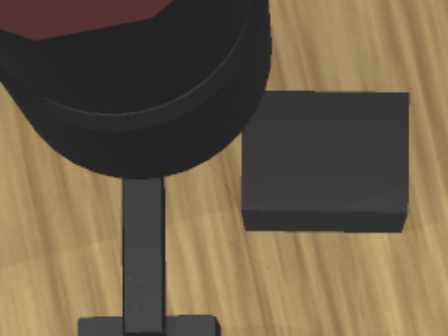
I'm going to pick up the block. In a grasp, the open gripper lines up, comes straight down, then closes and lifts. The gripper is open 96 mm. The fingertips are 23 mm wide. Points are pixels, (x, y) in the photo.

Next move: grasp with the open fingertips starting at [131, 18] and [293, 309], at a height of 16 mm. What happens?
It slips out as the fingers close.
